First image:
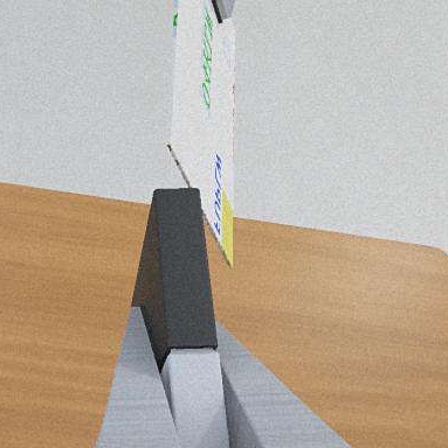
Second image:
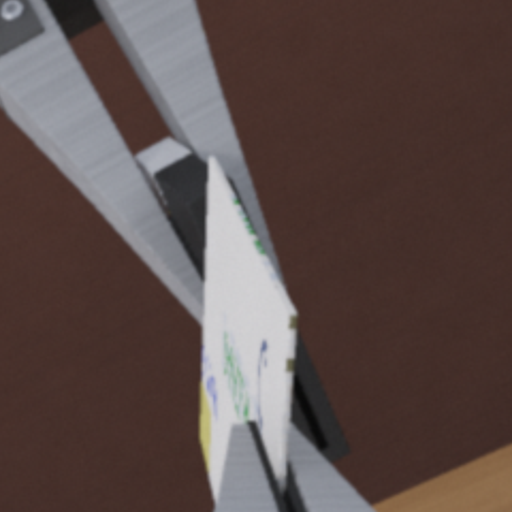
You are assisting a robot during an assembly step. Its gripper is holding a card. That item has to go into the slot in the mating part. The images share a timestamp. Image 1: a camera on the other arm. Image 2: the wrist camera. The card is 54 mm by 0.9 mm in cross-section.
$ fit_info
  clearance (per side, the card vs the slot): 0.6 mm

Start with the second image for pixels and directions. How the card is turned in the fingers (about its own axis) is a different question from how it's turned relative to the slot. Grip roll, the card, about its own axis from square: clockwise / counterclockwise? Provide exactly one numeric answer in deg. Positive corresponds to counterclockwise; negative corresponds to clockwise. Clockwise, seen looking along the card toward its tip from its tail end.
0
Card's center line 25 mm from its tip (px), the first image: (206, 130)

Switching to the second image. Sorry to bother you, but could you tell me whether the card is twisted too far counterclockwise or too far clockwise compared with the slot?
Clockwise

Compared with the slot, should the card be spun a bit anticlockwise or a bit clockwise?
anticlockwise
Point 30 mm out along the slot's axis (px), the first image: (150, 161)

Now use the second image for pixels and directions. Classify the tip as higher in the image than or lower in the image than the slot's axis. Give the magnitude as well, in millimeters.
8 mm higher
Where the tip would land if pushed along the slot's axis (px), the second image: (202, 299)
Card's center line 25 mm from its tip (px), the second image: (221, 351)
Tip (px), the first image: (204, 215)
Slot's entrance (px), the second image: (274, 336)
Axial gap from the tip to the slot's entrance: 4 mm
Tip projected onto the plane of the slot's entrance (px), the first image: (206, 230)

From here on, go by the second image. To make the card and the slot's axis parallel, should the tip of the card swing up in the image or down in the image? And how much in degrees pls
3 deg down

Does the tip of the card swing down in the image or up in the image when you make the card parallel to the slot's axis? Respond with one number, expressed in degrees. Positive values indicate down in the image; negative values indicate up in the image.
3

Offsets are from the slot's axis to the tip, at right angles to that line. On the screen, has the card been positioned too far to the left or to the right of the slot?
It has been positioned too far to the left.
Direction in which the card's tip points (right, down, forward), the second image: [-0.06, -0.49, 0.87]
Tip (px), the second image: (206, 304)
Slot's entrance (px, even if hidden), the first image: (158, 258)

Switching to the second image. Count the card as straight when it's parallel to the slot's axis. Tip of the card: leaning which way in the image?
Right

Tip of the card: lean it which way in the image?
Left
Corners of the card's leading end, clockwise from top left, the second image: (208, 164), (214, 164), (204, 429), (200, 429)
